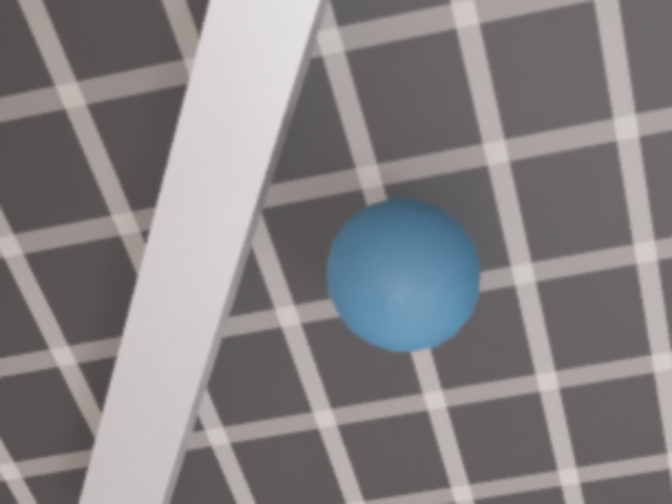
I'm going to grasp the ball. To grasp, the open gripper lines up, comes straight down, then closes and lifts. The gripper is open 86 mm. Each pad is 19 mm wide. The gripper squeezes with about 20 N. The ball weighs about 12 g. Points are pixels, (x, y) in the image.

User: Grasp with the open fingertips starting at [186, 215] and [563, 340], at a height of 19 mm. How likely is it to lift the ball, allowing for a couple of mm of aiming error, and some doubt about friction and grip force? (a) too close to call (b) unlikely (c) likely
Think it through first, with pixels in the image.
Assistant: Way in: clear.
The fingers overlap it by 15 mm from their tips.
Width at the pads: 32 mm
Once gripped, the pads press on it about 10° from head-on.
Weight: about 12 g
Center of mass: [404, 275], 2 mm horizontally from the middle of where it's gripped
The pads can hold that.
Answer: c
